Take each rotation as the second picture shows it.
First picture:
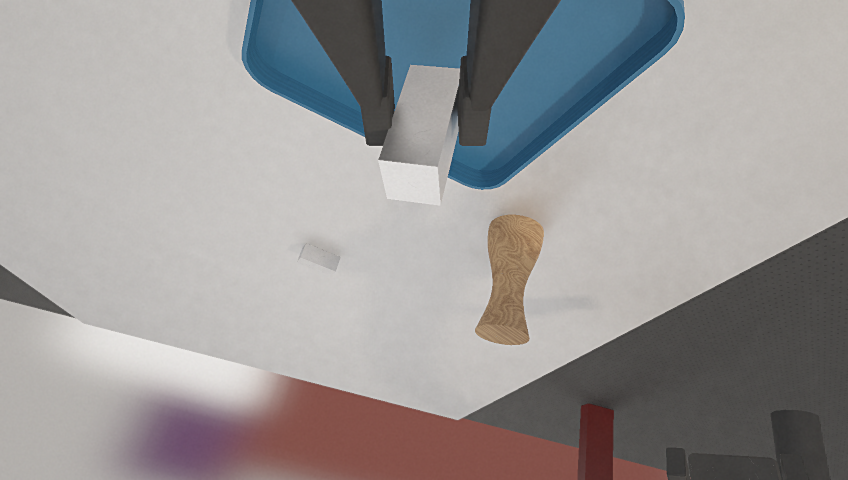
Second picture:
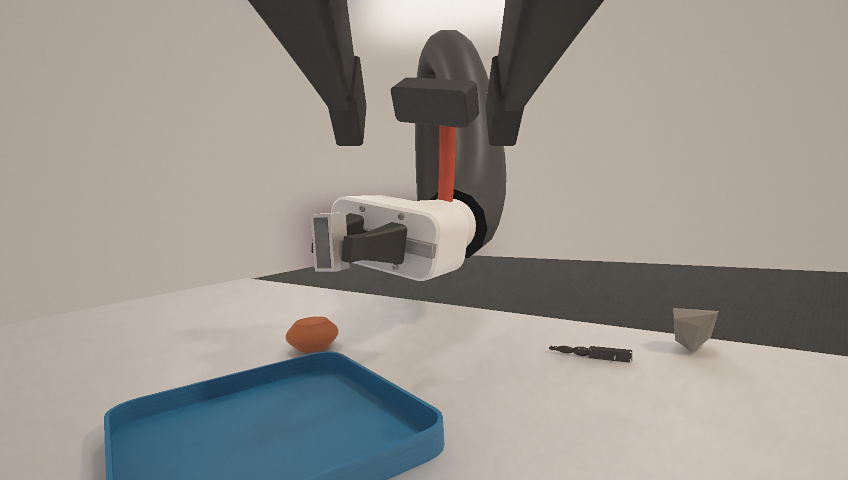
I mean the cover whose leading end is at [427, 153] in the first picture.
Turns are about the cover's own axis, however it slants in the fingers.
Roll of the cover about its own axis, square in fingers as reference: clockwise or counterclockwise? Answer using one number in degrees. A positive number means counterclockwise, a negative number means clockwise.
12
